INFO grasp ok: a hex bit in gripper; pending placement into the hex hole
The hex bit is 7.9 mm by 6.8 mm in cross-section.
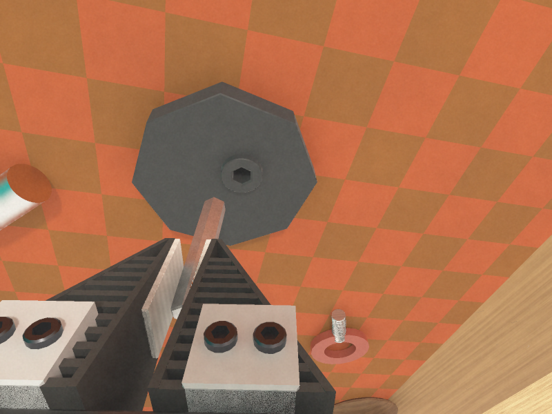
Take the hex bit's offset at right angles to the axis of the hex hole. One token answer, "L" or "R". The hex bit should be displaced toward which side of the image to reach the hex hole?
R
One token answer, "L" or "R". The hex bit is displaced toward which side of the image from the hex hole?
L
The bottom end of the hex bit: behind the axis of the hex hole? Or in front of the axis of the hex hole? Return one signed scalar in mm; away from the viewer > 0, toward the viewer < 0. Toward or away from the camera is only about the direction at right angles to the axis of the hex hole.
-5.9
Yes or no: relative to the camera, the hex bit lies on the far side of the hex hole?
No
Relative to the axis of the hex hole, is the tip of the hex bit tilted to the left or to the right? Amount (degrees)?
right, 6°
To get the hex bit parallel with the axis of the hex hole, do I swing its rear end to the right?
yes
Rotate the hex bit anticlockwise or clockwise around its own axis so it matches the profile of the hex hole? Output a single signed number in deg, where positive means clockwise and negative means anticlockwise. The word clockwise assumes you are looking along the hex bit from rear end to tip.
3
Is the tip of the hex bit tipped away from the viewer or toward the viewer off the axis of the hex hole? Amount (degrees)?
toward, 1°
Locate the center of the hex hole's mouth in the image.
[241, 176]
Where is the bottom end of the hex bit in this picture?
[215, 204]
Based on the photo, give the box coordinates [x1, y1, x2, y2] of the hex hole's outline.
[232, 168, 250, 184]
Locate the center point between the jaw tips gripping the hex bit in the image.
[195, 260]
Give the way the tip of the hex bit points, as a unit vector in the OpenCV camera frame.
[0.06, -0.65, 0.75]
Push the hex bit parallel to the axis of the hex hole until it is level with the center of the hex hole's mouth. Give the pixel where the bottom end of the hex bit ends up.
[220, 163]
